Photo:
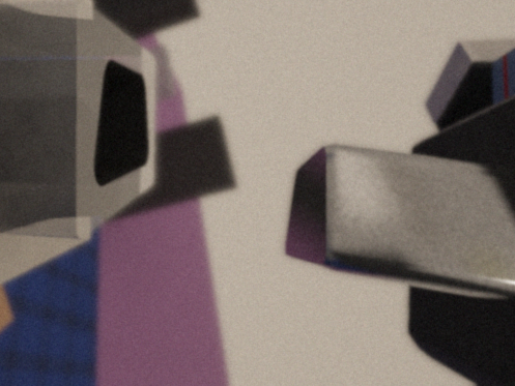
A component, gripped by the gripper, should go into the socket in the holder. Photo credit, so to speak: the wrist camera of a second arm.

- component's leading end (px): (303, 207)
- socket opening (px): (128, 121)
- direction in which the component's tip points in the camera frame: [-0.98, -0.14, 0.13]
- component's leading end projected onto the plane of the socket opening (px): (113, 198)
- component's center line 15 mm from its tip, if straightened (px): (416, 212)
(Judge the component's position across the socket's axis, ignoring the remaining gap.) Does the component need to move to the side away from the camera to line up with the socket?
Yes
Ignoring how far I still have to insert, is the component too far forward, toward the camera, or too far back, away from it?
It's too far forward.
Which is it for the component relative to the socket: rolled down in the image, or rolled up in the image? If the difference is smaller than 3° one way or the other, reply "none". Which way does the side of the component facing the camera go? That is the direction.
up
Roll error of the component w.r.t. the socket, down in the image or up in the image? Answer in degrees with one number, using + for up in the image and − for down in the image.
18
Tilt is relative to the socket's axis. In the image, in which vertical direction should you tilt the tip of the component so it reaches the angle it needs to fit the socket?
Down
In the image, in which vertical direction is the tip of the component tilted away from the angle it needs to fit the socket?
Up
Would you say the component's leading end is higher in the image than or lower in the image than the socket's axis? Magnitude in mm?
12.5 mm lower
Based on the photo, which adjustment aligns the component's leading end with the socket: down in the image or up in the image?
up
